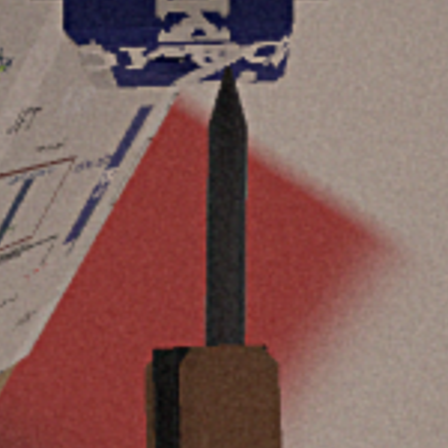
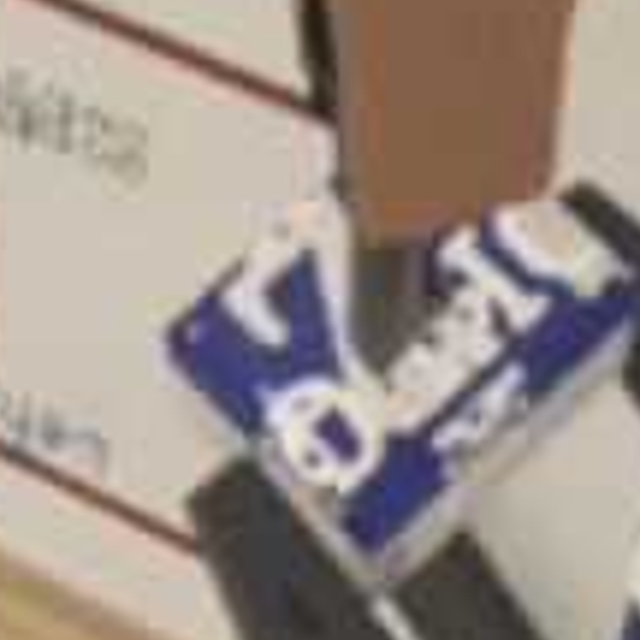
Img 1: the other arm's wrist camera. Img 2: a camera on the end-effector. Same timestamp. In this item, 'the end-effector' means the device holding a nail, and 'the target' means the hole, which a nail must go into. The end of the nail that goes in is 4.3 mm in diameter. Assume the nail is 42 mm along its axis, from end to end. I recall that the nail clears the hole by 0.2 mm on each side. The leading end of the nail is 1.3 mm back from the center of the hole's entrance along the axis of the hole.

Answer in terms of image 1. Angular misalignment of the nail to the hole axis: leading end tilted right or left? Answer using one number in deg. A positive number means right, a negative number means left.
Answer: 2.1

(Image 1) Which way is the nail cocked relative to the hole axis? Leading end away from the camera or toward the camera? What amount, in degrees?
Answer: Away, 0.3°

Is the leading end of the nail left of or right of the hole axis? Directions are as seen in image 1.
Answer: Right

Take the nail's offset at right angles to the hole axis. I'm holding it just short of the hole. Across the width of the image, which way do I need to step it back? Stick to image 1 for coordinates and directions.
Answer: To the left.
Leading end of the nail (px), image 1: [228, 67]
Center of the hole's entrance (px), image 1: [169, 65]
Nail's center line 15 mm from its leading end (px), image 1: [226, 208]
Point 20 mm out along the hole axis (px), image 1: [173, 248]
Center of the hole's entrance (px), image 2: [418, 282]
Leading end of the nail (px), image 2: [378, 376]
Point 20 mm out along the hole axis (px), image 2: [420, 132]
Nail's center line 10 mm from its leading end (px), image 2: [382, 306]
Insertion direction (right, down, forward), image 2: [-0.01, 0.20, 0.98]
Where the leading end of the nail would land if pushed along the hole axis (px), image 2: [378, 385]
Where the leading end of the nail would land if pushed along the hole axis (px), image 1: [228, 54]

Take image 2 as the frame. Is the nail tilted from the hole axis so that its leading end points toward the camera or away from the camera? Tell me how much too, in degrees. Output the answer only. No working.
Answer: Toward, 1.2°

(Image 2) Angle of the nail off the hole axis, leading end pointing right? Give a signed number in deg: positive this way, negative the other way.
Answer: -1.7
